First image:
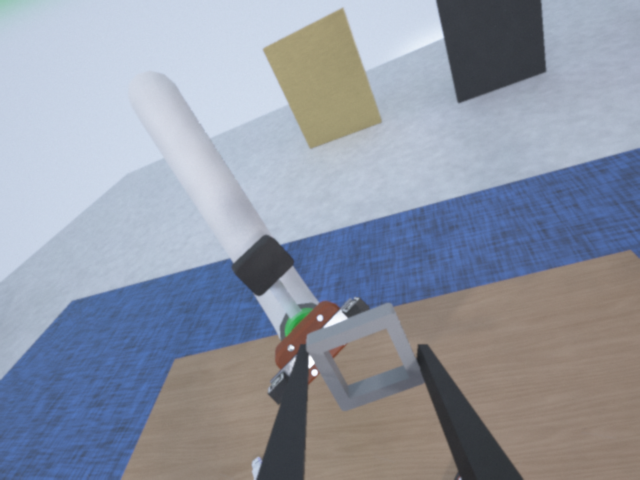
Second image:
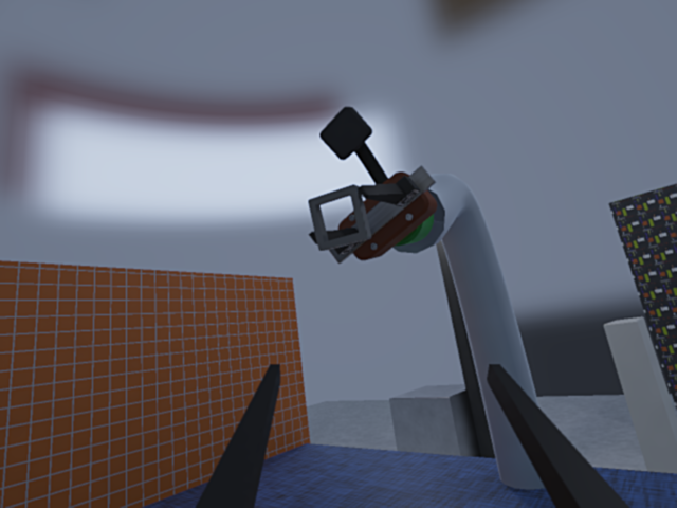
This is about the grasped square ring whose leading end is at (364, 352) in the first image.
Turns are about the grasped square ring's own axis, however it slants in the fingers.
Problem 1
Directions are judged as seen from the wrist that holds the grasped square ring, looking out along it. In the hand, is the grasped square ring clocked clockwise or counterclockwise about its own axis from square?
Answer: counterclockwise
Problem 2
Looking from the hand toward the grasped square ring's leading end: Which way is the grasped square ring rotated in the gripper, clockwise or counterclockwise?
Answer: counterclockwise
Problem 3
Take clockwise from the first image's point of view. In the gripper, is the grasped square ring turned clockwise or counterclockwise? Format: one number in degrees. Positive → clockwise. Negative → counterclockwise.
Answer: -25
